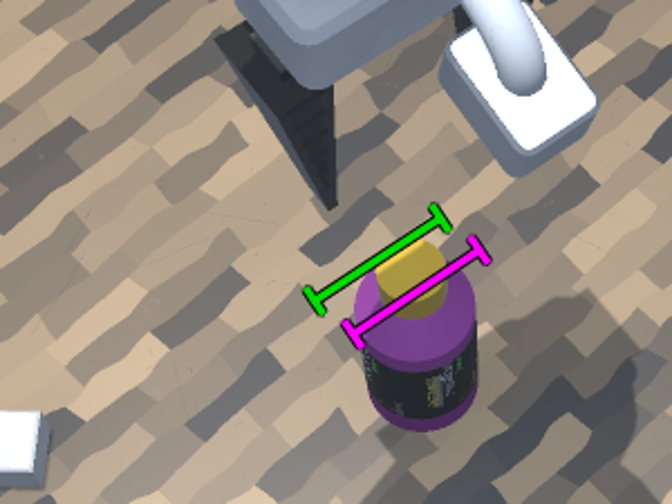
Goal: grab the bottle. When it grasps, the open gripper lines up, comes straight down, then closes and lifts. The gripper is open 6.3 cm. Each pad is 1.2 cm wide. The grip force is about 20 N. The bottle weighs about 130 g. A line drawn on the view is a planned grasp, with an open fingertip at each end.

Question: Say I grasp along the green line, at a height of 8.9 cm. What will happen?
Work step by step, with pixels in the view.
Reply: Open fingertips: (314, 301) and (440, 218)
Way in: clear.
The fingers overlap it by 0.2 cm from their tips.
They meet a corner or a slope.
That's too steep for friction to hold.
Answer: It slips out as the fingers close.
